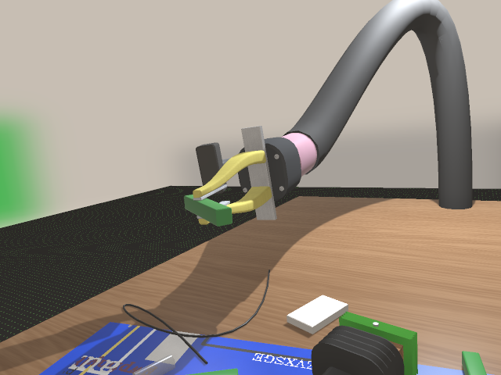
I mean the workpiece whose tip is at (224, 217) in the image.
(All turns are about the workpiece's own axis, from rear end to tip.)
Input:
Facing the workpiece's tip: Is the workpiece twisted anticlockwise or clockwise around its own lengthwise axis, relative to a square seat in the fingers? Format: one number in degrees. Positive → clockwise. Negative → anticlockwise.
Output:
7

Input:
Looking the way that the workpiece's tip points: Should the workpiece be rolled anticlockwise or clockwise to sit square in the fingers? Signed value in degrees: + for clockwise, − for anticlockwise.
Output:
7

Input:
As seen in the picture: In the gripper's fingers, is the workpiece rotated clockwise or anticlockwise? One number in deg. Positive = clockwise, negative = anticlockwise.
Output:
7

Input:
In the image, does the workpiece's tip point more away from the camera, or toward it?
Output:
toward

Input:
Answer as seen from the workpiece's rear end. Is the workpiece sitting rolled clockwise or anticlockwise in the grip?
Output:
anticlockwise
